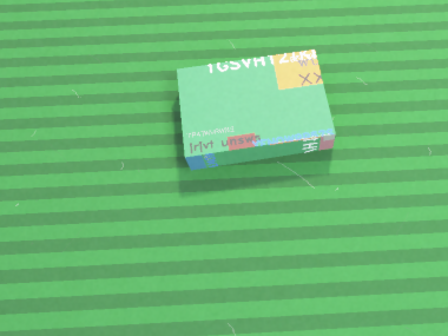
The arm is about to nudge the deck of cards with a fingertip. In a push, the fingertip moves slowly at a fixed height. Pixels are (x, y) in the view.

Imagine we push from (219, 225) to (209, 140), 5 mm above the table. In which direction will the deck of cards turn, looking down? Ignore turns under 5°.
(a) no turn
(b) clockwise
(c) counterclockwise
b
